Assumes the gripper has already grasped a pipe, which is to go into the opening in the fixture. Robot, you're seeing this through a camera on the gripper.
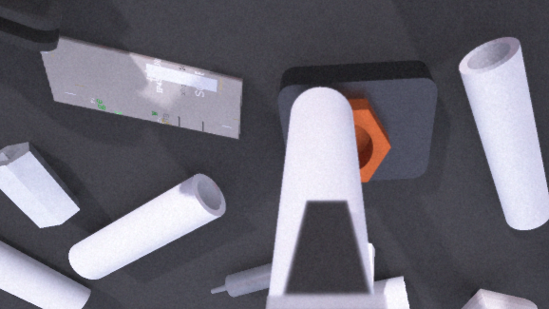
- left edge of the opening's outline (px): (316, 150)
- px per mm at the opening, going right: 1.8
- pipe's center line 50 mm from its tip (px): (321, 176)
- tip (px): (321, 119)
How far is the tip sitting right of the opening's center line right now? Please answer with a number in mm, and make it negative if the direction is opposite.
-11.5
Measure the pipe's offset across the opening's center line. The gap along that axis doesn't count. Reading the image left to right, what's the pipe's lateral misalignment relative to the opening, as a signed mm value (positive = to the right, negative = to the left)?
-11.5 mm
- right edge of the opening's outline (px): (373, 148)
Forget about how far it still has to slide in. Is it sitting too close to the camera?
Yes
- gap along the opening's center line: 10.9 mm
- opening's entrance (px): (345, 149)
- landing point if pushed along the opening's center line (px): (321, 109)
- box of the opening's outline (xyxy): [316, 122, 373, 173]
